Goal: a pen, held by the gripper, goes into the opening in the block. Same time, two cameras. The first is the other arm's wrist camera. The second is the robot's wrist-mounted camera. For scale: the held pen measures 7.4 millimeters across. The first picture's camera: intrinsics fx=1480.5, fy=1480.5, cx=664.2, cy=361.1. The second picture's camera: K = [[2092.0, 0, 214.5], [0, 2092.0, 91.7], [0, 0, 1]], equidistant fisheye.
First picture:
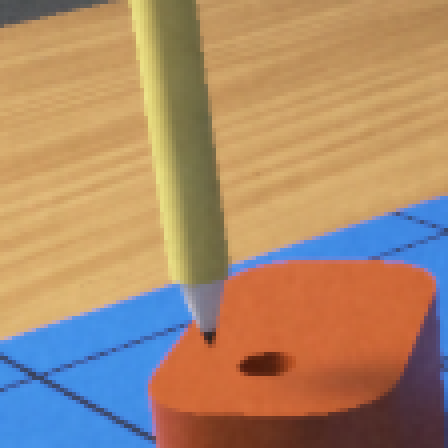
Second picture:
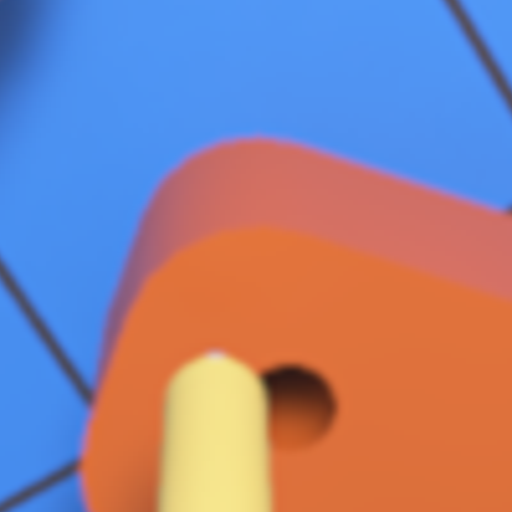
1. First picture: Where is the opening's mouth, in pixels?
(267, 364)
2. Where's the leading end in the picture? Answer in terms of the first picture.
(210, 345)
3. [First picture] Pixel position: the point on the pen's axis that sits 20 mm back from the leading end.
(190, 199)
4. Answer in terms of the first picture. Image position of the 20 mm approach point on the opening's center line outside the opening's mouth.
(251, 226)
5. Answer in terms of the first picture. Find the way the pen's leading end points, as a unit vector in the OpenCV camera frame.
[0.00, 0.91, 0.42]
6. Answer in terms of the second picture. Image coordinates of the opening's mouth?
(289, 408)
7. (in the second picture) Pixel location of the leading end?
(215, 356)
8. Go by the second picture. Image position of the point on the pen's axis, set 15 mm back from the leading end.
(215, 430)
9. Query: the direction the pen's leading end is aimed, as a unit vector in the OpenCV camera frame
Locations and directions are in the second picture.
[0.00, -0.24, 0.97]
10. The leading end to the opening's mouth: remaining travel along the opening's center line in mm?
6.4 mm
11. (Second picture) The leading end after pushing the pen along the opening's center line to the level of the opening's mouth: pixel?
(215, 327)
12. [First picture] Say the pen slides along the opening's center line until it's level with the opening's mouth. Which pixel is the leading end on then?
(216, 389)
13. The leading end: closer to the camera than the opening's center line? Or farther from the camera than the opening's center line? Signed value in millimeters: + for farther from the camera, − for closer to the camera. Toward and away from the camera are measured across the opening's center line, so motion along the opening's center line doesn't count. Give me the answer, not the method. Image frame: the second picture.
-7.2
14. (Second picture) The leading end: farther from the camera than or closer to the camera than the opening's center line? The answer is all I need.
closer
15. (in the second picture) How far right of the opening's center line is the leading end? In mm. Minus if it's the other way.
-5.8
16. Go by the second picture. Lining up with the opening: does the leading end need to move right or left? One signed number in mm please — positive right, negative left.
5.8
